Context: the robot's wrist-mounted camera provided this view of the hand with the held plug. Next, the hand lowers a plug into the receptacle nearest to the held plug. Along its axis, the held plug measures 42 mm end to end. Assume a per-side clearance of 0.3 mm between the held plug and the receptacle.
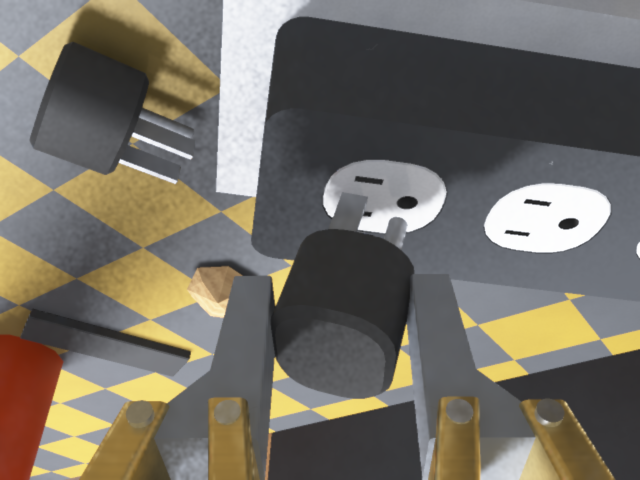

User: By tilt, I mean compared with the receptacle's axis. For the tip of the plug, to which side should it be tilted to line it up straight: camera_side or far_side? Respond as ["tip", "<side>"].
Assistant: ["tip", "camera_side"]

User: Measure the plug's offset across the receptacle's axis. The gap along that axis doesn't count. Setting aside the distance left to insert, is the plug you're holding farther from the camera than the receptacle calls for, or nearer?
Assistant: Farther

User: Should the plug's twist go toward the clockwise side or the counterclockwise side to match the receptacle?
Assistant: clockwise

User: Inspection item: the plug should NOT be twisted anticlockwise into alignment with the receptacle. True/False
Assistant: True

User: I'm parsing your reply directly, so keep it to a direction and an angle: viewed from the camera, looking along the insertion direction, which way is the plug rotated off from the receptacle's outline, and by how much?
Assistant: counterclockwise 10.7°

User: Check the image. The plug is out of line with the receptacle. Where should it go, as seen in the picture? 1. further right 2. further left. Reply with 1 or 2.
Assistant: 1

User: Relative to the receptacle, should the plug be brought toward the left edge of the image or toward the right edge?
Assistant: It should be brought toward the right edge.

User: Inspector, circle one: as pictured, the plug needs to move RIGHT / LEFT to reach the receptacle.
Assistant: Right

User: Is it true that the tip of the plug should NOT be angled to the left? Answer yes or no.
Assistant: no

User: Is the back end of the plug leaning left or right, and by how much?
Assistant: Left, 13.2°
